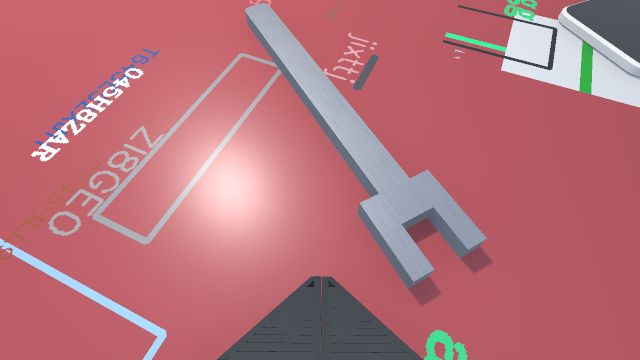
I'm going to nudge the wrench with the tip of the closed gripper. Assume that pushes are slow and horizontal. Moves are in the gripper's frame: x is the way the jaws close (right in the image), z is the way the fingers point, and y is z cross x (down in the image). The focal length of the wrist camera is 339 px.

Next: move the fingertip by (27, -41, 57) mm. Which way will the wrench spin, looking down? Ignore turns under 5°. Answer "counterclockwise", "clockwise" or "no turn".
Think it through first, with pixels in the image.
The push goes from (321, 284) to (374, 146).
In the image, it goes mostly up.
The center of mass is at (335, 116).
The push's line passes right of the center of mass.
Pushing up, right of the center of mass, turns it counterclockwise.
Answer: counterclockwise
